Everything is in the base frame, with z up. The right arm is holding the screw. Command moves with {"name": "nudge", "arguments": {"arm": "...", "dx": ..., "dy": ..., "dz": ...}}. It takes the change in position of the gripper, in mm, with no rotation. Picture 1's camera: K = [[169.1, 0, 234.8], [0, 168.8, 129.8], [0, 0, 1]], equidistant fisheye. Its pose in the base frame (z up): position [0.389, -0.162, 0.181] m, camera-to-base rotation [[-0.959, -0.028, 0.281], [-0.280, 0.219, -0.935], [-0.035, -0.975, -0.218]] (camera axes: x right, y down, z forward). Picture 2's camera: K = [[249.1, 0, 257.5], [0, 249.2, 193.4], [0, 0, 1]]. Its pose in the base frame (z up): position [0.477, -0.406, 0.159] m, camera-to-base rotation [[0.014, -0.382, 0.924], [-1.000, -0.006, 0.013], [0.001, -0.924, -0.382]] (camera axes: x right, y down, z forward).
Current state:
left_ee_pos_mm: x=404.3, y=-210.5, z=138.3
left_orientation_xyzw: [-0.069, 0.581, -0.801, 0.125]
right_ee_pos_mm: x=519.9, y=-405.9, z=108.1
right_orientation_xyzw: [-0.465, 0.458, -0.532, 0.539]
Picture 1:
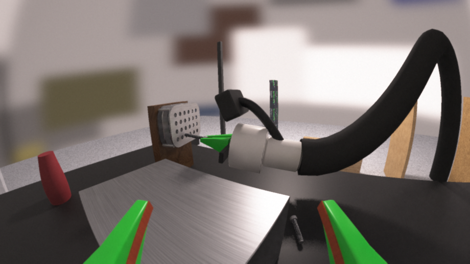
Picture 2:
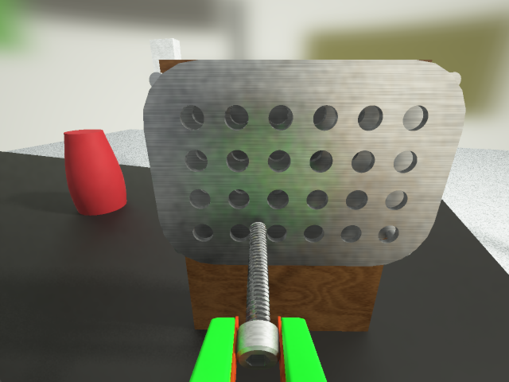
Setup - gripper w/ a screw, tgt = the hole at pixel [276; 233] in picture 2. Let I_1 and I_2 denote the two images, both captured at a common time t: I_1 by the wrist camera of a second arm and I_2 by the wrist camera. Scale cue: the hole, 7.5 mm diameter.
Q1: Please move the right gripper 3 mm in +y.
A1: {"name": "nudge", "arguments": {"arm": "right", "dx": 0.0, "dy": 3.0, "dz": 0.0}}
